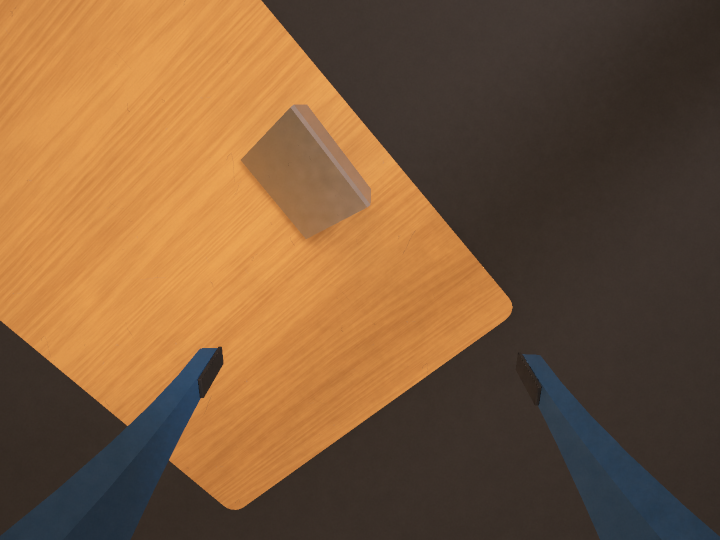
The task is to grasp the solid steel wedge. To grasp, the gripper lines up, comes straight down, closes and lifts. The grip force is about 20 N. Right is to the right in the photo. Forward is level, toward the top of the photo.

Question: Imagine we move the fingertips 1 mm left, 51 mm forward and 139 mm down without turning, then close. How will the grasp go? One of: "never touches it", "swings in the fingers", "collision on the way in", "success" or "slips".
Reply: collision on the way in

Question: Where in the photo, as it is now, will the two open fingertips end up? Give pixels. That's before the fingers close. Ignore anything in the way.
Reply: (297, 119) and (444, 120)

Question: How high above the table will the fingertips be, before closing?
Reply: 28 mm

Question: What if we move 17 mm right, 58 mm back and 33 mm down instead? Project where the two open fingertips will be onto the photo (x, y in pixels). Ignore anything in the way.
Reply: (315, 455) and (520, 460)

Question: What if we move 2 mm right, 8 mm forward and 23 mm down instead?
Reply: (250, 288) and (502, 293)

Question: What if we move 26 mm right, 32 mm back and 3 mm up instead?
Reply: (332, 473) and (611, 480)

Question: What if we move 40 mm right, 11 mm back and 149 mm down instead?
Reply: (378, 237) and (509, 239)

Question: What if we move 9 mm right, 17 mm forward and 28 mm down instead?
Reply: (277, 254) and (527, 258)

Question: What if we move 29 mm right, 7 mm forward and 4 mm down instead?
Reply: (343, 323) and (635, 328)
